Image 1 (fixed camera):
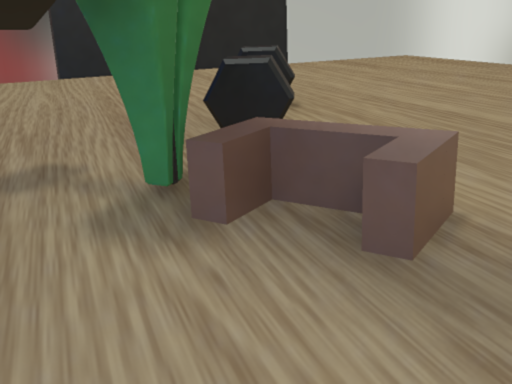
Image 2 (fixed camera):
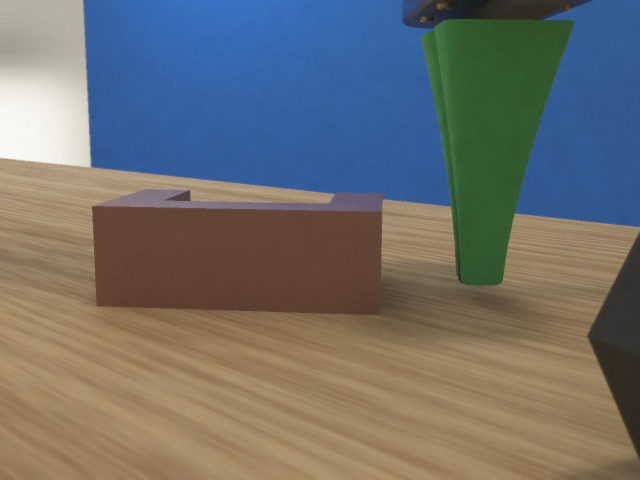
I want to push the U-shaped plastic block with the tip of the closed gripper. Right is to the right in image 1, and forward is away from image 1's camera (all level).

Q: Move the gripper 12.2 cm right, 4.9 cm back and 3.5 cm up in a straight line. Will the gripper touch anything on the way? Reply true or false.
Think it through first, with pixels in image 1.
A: Path of the gripper's tip: (164, 182) to (444, 120)
Height above the table: 0.5 cm to 4.0 cm
After 2.8 cm, a finger hits the U-shaped plastic block at (218, 129).
Answer: true
